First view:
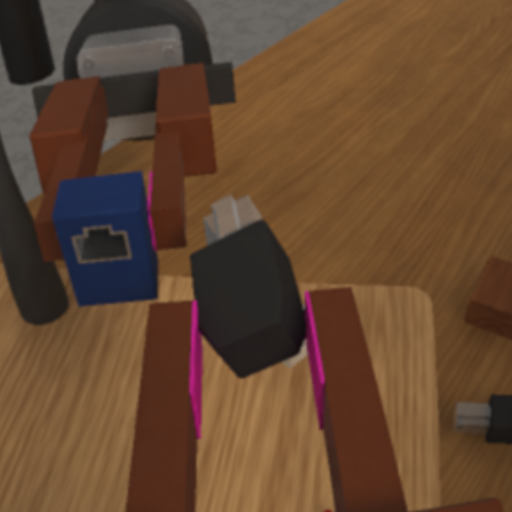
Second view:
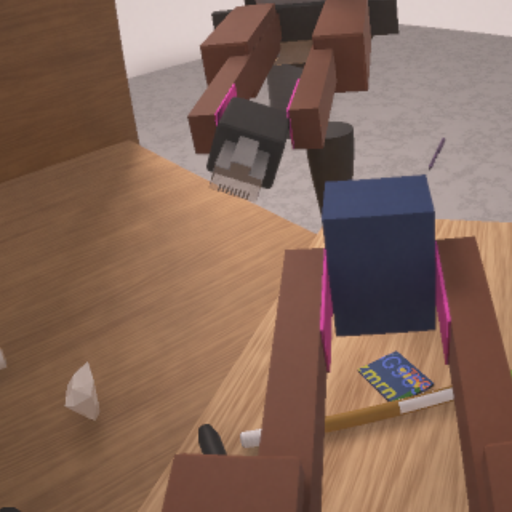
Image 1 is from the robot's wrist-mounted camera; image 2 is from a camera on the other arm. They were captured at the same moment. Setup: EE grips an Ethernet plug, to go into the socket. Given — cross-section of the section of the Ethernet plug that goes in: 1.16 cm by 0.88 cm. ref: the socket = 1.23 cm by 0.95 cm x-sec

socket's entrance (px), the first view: (101, 247)
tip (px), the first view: (231, 215)
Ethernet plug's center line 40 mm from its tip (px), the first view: (257, 343)
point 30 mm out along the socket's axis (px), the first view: (92, 335)
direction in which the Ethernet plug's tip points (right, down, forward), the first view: [-0.06, -0.53, 0.84]
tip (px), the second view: (235, 184)
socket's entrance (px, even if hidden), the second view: (380, 218)
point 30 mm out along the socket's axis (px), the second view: (375, 161)
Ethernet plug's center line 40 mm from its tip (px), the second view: (256, 122)
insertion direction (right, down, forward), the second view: [-0.04, 0.37, -0.93]
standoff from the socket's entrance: 5 mm
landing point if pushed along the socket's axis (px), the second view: (231, 193)
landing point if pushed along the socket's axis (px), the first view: (230, 204)
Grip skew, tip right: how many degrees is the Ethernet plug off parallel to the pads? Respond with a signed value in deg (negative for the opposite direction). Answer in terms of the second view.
5
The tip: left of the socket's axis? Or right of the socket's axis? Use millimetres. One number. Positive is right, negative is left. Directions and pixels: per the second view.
-34
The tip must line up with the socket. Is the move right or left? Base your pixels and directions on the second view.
right
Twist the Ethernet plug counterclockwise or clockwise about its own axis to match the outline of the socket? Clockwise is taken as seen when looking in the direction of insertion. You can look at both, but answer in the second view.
clockwise
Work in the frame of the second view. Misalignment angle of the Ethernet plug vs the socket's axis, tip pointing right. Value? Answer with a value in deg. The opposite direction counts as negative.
2
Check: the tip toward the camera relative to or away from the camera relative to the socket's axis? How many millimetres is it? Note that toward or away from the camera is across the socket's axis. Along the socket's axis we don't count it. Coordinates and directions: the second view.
toward, 1 mm
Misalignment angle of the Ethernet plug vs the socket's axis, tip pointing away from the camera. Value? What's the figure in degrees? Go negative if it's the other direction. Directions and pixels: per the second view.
-1
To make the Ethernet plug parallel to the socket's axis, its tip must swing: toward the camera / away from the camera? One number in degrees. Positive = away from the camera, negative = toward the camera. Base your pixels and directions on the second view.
1
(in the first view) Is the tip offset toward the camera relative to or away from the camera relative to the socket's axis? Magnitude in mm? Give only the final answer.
toward, 13 mm
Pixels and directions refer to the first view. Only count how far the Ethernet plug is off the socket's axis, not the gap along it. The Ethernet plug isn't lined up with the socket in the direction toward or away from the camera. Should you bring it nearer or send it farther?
Farther
